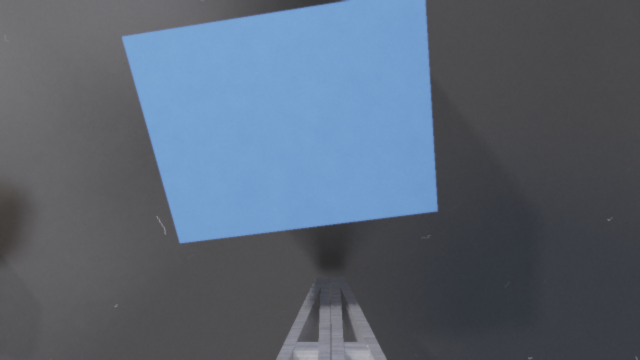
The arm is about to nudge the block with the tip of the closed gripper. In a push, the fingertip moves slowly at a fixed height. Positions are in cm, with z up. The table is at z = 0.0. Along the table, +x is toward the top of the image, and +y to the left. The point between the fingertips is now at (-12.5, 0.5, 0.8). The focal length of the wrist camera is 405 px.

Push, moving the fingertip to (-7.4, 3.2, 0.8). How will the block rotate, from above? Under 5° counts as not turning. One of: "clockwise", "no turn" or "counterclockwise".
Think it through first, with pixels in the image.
The push goes from (330, 288) to (227, 117).
In the image, it goes mostly up.
The center of mass is at (299, 107). Projected to the push's height, it's at (303, 98).
The push's line passes left of the center of mass.
Pushing up, left of the center of mass, turns it clockwise.
Answer: clockwise

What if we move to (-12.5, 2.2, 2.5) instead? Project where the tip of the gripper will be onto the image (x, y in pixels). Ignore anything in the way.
(264, 324)
